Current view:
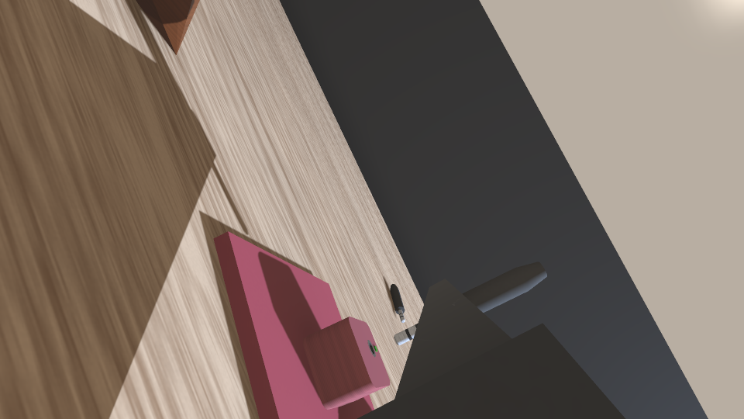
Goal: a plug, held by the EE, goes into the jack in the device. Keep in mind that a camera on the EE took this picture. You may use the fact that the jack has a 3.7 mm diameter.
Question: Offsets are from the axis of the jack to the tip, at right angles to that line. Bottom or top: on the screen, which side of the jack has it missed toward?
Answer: bottom
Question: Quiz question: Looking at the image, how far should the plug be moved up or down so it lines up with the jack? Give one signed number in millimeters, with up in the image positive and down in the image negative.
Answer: +0.9 mm
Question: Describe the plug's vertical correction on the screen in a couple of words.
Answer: Move it up
